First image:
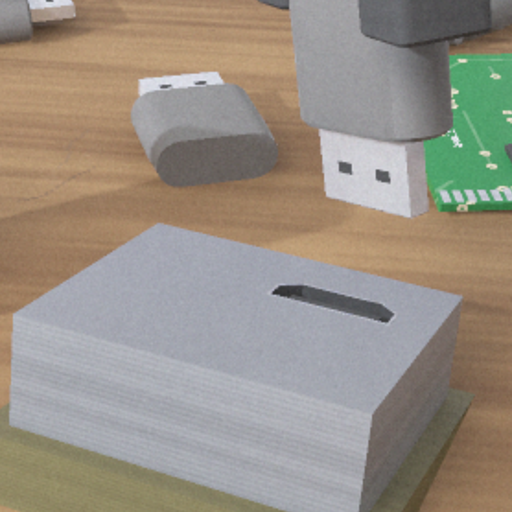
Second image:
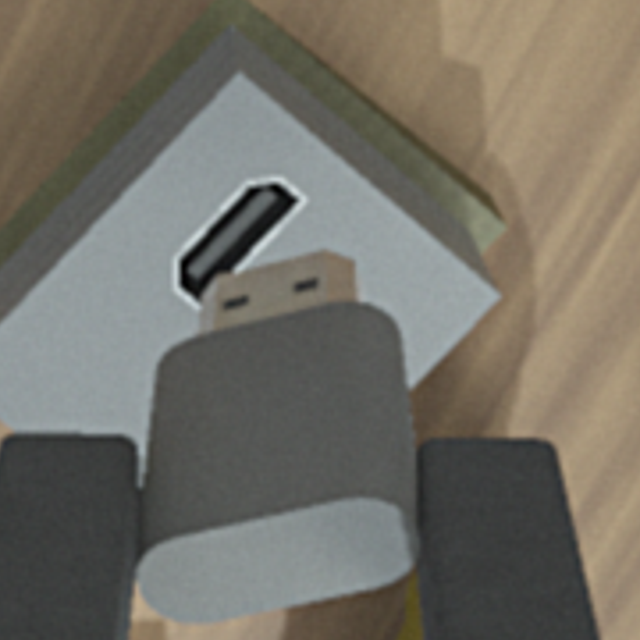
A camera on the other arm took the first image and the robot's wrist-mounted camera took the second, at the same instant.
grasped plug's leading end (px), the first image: (381,203)
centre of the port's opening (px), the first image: (334,301)
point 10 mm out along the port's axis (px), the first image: (344,221)
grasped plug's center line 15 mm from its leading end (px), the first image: (370,72)
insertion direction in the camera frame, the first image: [-0.09, 0.93, 0.36]
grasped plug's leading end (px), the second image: (278,281)
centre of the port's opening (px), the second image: (232,237)
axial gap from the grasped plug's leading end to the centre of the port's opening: 13.4 mm
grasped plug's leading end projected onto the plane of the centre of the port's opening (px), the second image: (265,210)
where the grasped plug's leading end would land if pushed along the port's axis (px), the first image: (366,311)
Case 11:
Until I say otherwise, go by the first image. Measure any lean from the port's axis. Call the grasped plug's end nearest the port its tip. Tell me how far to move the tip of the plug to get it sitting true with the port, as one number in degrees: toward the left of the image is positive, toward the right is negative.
12°
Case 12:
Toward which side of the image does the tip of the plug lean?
Right
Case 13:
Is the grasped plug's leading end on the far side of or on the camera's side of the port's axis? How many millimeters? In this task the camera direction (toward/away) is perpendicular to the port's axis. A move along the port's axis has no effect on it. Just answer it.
camera's side, 1.6 mm
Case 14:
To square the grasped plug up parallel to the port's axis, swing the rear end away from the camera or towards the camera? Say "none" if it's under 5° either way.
none
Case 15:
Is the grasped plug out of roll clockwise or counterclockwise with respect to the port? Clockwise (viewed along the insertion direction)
clockwise
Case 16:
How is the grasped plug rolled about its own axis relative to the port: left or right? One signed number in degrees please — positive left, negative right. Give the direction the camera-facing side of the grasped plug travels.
29
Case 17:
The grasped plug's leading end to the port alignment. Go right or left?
left
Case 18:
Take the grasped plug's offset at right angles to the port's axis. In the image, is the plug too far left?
No
